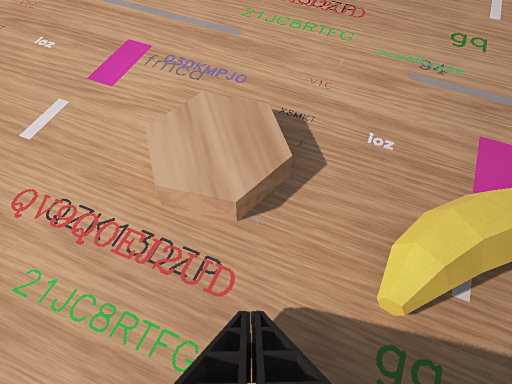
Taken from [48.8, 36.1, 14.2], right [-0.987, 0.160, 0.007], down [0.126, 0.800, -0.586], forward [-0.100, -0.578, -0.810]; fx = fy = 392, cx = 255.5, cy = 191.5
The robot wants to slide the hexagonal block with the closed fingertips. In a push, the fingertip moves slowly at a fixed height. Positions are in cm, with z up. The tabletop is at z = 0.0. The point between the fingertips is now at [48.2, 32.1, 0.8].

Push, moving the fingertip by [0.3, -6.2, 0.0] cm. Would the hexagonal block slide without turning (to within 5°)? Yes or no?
Yes

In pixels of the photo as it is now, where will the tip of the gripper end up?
[221, 184]
